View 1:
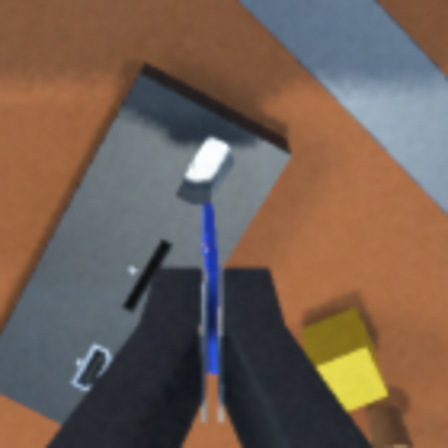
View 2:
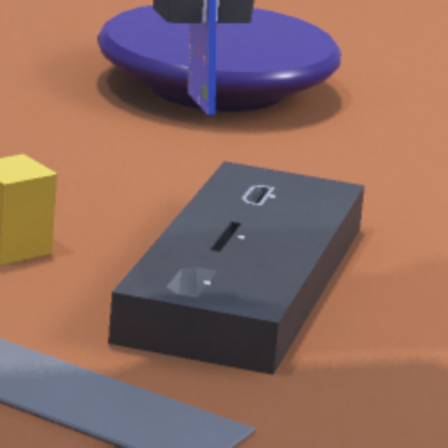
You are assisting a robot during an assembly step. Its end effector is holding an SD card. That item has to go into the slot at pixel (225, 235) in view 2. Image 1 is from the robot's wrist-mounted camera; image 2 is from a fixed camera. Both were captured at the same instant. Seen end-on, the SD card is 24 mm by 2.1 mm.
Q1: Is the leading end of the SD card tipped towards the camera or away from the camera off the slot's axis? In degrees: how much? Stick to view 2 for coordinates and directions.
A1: 4 degrees towards
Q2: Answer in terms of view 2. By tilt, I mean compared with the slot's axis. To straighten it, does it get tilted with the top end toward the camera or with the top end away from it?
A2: Top toward
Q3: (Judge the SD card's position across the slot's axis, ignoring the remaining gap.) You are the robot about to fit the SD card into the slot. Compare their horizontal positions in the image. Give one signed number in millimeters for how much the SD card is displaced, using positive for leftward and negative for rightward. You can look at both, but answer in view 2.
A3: +10.4 mm
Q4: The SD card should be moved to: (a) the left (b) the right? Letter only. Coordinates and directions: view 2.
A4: b
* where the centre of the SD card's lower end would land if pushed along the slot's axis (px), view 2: [185, 281]
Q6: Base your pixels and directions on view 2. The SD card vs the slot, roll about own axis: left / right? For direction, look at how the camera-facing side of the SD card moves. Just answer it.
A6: right
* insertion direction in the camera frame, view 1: [0.00, -0.34, 0.94]
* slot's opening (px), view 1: [147, 276]
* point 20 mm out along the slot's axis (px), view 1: [141, 307]
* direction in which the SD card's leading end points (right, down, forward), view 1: [-0.05, -0.42, 0.90]
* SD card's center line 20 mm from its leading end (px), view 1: [211, 294]
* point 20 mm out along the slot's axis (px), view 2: [231, 172]
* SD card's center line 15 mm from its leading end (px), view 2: [202, 51]
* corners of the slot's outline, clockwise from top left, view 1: [162, 240], [171, 245], [132, 311], [123, 307]
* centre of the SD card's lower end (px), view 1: [208, 249]
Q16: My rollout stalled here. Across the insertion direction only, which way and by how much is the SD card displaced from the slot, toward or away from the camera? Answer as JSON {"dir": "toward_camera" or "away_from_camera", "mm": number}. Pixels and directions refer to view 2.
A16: {"dir": "toward_camera", "mm": 35.7}
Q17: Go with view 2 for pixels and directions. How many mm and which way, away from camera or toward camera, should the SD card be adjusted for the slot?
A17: 35.7 mm away from the camera.
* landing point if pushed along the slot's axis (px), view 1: [212, 174]
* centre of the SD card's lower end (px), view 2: [201, 104]
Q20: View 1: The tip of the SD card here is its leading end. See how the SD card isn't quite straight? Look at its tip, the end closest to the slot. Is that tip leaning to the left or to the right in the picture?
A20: Left
